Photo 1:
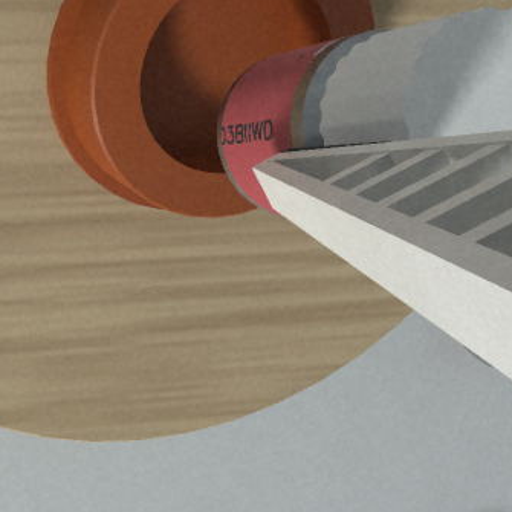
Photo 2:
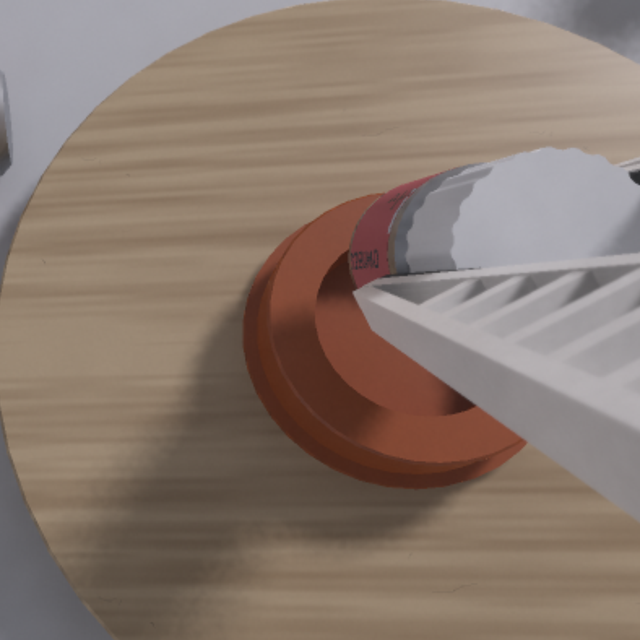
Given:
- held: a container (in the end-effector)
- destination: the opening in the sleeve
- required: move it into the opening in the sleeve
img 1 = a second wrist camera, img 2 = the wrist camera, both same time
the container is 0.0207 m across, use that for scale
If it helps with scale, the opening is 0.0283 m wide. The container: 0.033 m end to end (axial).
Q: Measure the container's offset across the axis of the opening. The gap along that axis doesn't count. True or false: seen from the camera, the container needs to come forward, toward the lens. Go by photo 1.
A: True
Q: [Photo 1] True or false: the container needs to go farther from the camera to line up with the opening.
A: False
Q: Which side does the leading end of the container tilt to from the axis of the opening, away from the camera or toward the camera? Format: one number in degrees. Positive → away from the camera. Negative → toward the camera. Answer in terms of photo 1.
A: 8
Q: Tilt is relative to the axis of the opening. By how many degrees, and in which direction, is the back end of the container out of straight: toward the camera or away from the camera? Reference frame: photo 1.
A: 8°, toward the camera
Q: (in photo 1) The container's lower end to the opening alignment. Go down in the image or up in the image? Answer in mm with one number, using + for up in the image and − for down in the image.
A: 5.3
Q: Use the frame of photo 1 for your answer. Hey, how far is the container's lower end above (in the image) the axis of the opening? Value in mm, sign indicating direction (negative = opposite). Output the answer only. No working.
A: -5.3
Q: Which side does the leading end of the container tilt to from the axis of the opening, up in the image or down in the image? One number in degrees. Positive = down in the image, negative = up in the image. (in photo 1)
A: 18
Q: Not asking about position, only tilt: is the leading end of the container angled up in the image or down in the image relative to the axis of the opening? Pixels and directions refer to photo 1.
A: Down
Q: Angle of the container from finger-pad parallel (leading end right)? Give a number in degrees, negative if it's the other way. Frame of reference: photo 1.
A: -7
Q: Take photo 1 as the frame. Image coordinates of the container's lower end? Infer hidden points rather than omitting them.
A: (283, 136)
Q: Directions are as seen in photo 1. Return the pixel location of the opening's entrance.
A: (237, 74)
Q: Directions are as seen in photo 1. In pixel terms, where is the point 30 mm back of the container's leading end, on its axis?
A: (473, 114)
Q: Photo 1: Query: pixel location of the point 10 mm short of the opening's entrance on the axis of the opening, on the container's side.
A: (282, 90)
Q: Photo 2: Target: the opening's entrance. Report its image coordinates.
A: (416, 320)
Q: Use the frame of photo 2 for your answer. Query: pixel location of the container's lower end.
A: (422, 257)
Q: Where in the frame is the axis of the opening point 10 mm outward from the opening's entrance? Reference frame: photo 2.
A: (442, 298)
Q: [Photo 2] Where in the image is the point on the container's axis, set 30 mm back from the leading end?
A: (539, 246)
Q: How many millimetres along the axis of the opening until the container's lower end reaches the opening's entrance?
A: 9.7 mm
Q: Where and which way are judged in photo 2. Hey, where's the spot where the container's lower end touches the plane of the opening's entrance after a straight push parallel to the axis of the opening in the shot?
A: (399, 280)
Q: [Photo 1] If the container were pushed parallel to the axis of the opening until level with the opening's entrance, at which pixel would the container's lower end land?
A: (240, 118)
